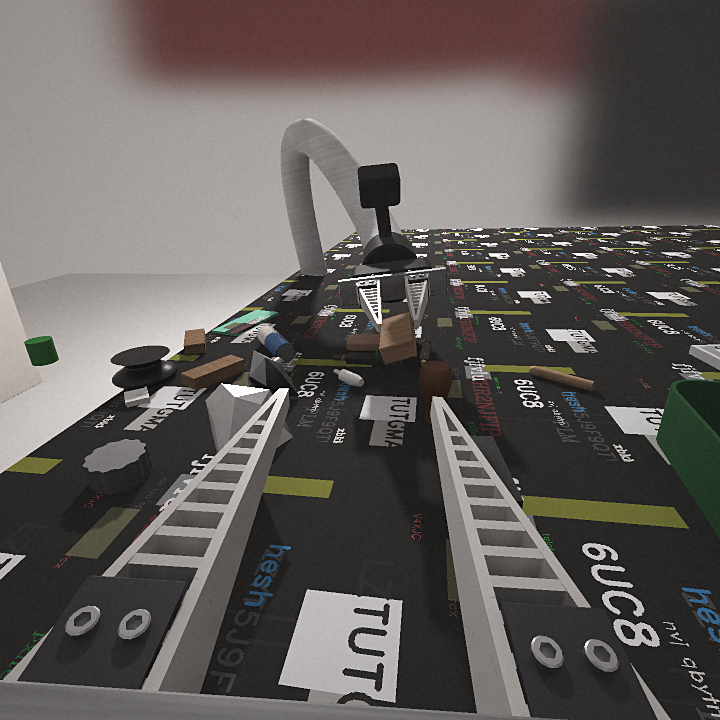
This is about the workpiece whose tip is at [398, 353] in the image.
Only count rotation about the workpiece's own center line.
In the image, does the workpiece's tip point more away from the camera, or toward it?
Toward
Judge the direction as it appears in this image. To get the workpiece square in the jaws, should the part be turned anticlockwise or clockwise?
Clockwise
